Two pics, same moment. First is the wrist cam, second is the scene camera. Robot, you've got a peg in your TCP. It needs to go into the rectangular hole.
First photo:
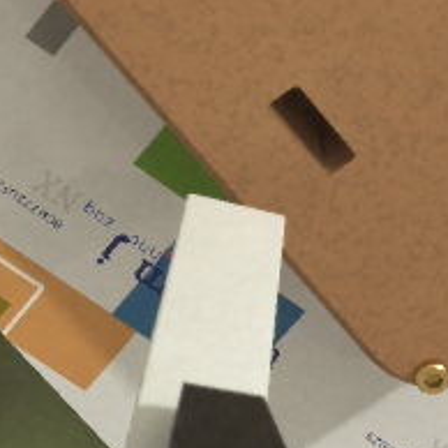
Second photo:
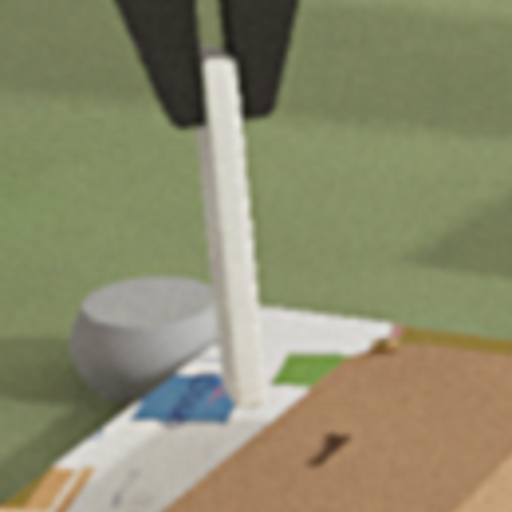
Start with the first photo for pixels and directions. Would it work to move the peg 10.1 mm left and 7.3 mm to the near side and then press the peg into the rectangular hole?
No. That move goes the wrong way. Swing the peg's tail end 5 degrees right, pivoting on its leading end. Roll it 40 degrees clockwise, as seen from its tail end. Shift the peg 10.1 mm right and 7.3 mm to the near side. Then guide it straight in.
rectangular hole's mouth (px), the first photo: (311, 131)
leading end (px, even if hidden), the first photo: (232, 219)
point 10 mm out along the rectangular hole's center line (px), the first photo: (316, 171)
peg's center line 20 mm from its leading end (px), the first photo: (216, 312)
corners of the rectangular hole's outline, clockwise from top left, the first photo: (265, 106), (297, 84), (357, 156), (325, 178)
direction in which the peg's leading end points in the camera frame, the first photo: [0.10, -0.25, 0.96]
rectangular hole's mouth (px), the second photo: (321, 450)
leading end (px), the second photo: (244, 397)
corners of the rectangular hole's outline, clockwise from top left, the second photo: (288, 463), (325, 432), (353, 436), (317, 468)
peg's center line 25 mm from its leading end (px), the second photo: (228, 233)
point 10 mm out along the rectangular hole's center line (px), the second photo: (317, 388)
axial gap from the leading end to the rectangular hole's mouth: 7.0 mm
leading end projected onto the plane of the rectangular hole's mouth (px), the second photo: (248, 439)
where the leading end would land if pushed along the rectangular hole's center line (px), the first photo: (232, 189)
